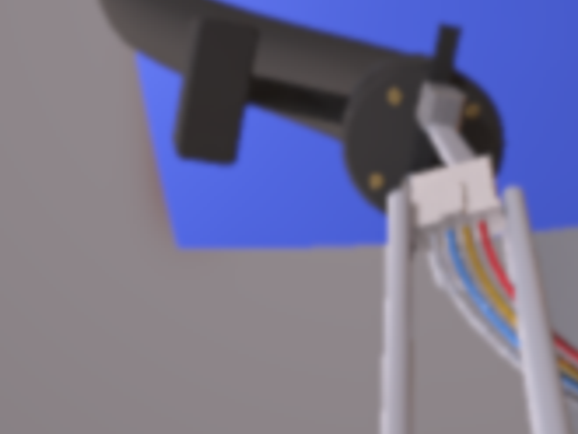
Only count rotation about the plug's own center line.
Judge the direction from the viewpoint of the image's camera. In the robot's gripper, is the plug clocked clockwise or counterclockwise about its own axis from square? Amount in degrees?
counterclockwise, 17 deg
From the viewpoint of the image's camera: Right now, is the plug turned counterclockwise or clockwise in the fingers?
counterclockwise
